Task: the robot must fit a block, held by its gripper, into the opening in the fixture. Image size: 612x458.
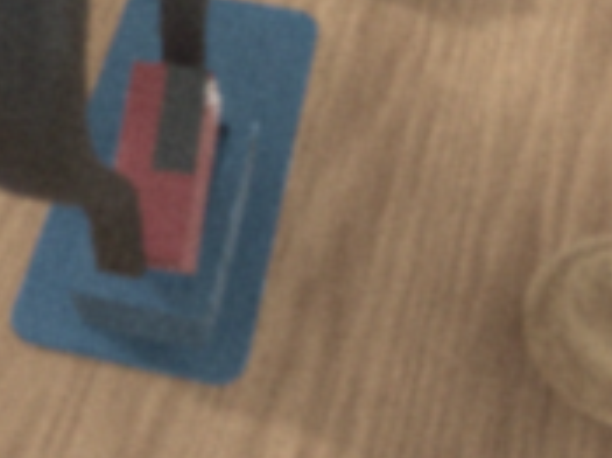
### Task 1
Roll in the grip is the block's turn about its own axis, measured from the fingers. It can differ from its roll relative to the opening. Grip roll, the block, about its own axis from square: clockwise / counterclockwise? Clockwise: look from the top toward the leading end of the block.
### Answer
counterclockwise
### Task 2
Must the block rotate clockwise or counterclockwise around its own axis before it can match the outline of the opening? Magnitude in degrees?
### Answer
clockwise, 4°
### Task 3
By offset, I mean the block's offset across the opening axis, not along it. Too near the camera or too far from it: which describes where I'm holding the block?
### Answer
Too near the camera.
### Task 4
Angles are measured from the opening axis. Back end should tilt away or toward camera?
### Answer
away
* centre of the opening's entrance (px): (166, 193)
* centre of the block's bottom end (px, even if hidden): (173, 183)
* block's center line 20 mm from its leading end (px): (160, 164)
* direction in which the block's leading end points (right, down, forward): [0.05, 0.22, 0.97]
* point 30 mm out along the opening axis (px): (158, 115)
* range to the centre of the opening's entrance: 17.9 cm
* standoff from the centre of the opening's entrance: 7.7 mm
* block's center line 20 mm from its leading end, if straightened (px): (168, 130)
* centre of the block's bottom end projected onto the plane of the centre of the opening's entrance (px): (174, 201)
